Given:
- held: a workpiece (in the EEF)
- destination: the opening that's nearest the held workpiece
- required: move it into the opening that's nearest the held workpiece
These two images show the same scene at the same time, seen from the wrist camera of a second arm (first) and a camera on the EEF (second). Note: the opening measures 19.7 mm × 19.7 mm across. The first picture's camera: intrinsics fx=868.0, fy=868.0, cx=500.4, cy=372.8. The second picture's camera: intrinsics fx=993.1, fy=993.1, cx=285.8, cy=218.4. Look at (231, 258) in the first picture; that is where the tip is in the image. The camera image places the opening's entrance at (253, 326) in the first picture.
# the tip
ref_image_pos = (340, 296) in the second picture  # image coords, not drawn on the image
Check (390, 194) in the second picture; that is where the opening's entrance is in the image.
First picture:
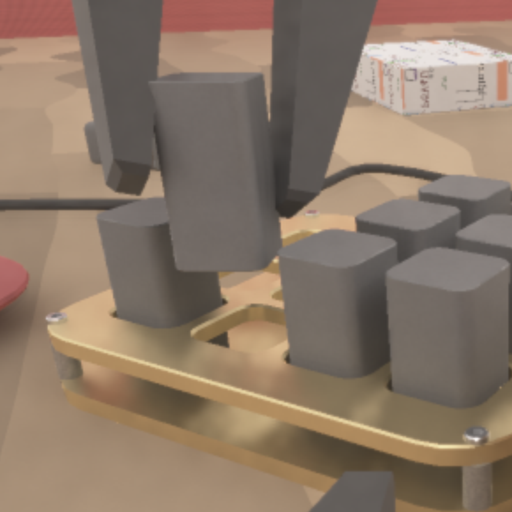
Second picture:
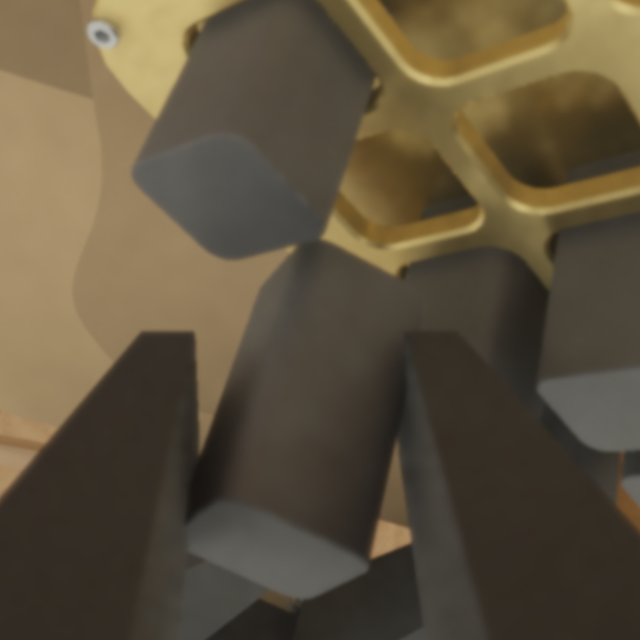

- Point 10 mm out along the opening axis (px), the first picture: (247, 281)
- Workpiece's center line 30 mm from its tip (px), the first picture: (209, 100)
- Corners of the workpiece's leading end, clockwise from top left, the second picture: (310, 229), (437, 296), (366, 355), (251, 295)
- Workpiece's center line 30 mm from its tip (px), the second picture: (276, 516)
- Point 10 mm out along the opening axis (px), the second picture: (373, 253)
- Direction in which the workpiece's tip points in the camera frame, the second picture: [0.26, -0.73, 0.63]
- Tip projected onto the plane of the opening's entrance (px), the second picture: (369, 200)
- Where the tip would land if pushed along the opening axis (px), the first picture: (242, 332)
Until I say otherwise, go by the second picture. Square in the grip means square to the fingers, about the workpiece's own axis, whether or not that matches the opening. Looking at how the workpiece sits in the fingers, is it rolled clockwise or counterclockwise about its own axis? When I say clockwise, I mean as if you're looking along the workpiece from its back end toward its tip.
Clockwise
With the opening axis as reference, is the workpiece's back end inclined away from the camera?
No
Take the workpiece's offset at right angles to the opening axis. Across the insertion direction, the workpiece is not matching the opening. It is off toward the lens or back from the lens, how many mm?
Back from the lens, 2.5 mm.
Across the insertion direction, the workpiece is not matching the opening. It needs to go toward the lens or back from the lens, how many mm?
Toward the lens, 2.5 mm.
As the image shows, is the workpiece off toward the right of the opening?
No
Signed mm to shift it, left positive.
-2.4 mm
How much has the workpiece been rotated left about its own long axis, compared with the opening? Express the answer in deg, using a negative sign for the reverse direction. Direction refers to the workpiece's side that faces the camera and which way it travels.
27
